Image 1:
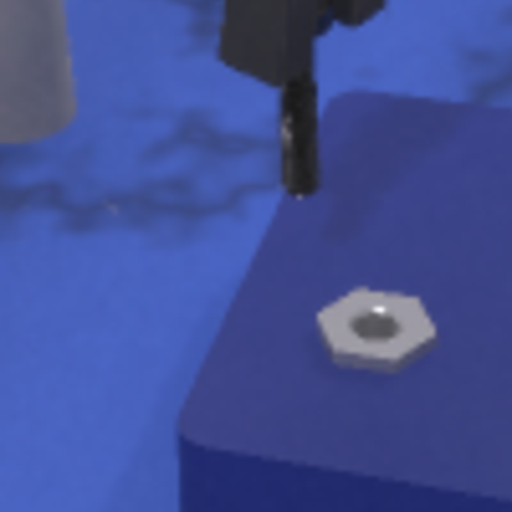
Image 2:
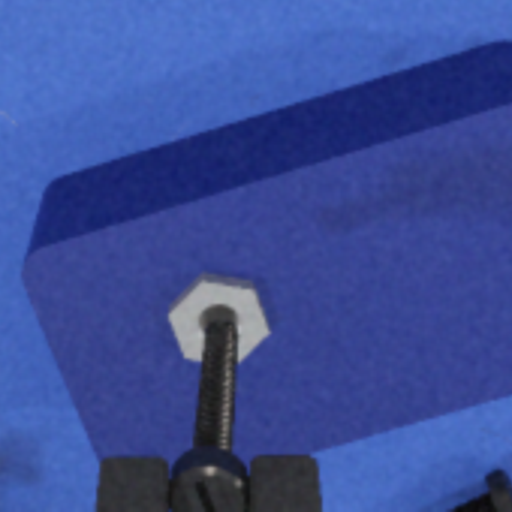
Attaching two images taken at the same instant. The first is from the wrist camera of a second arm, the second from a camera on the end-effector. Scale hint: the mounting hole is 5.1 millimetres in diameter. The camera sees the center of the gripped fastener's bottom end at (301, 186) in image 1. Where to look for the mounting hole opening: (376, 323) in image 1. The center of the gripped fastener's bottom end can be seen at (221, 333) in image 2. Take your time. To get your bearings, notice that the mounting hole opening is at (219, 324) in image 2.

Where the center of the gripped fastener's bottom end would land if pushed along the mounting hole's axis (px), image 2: (220, 257)
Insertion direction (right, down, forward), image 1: [0.03, 0.86, 0.51]
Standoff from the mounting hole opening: 14 mm
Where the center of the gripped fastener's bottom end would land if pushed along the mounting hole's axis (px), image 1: (301, 293)
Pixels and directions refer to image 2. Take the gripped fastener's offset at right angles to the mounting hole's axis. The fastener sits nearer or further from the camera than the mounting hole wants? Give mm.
Nearer, 10 mm.
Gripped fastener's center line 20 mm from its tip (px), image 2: (209, 478)
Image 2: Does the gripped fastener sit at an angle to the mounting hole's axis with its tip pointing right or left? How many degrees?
Right, 4°
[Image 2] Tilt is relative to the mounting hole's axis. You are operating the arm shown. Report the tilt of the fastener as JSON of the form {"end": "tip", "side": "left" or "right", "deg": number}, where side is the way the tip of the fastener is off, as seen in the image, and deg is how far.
{"end": "tip", "side": "right", "deg": 4}
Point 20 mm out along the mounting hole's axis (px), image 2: (220, 449)
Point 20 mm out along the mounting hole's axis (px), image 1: (379, 163)
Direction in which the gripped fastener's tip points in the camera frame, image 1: [0.07, 0.83, 0.55]
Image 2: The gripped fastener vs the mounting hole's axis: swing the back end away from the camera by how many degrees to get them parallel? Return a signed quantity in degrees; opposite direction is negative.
0
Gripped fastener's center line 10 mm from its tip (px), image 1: (298, 108)
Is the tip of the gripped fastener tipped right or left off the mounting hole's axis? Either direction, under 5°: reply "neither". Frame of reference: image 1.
neither
